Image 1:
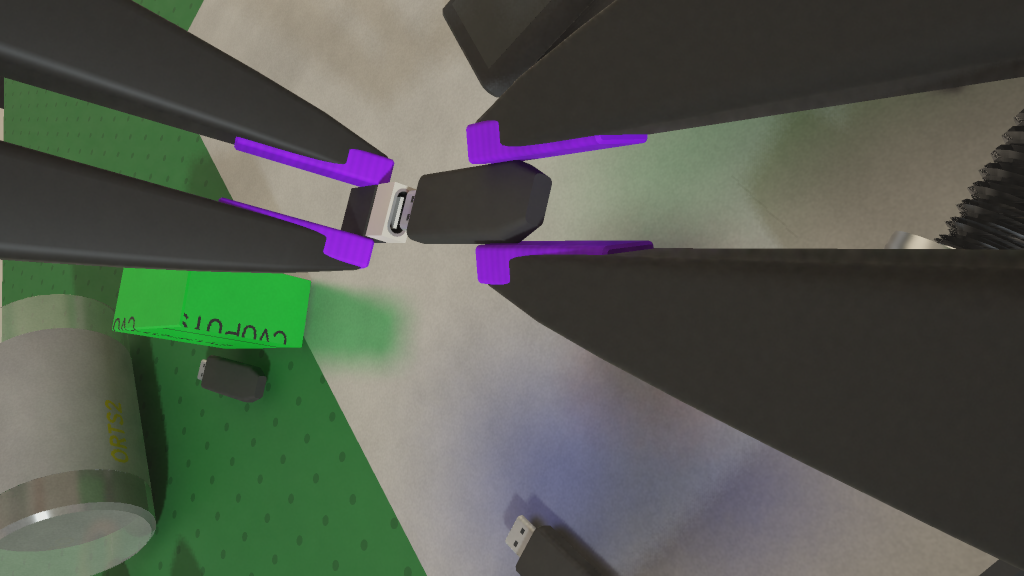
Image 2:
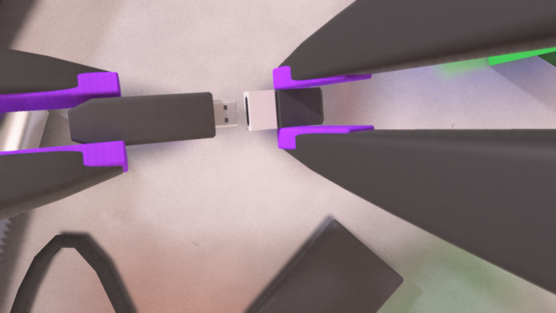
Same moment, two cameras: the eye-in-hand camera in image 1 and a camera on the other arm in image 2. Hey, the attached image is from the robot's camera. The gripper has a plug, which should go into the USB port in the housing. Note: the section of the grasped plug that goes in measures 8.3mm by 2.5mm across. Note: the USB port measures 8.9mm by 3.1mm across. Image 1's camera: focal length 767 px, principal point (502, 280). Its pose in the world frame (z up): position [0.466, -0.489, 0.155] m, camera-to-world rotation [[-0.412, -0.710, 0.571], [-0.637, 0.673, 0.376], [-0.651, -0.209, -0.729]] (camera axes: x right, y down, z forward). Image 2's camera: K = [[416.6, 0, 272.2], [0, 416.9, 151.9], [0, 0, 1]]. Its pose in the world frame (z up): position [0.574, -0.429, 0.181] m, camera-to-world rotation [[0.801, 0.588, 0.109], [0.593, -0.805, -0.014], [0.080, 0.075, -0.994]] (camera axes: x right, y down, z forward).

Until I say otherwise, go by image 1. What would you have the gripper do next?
It's lined up and straight, so push it straight in.
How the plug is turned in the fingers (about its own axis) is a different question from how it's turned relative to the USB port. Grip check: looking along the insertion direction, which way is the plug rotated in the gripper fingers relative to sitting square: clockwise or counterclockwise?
Clockwise
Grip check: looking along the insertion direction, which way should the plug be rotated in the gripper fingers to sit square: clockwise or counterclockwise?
Counterclockwise
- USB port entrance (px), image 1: (400, 212)
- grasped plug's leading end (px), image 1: (408, 210)
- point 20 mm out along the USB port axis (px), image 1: (448, 208)
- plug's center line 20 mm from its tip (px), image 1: (458, 206)
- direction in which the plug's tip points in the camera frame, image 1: [-0.55, -0.04, 0.83]
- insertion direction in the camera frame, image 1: [-0.56, -0.04, 0.83]
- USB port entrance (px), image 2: (247, 111)
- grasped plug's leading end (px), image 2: (236, 113)
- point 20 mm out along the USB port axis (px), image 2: (178, 116)
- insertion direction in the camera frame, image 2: [0.95, -0.10, 0.30]
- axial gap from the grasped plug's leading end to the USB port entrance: 3.4 mm
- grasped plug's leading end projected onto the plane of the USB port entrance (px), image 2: (247, 112)
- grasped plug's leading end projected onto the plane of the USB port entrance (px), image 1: (400, 211)
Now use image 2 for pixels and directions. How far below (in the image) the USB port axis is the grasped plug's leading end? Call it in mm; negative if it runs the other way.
+0.3
